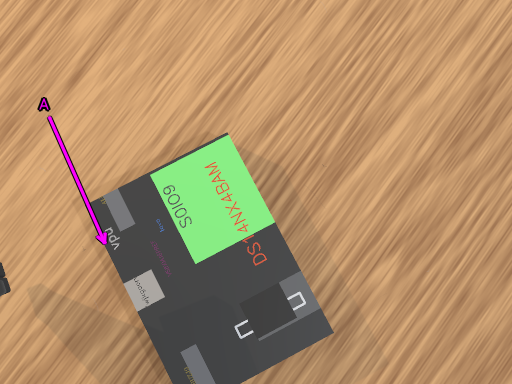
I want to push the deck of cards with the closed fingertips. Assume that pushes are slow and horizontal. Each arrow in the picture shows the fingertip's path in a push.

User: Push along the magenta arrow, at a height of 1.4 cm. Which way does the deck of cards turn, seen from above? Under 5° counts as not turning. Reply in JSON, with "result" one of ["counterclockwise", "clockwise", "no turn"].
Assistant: {"result": "counterclockwise"}
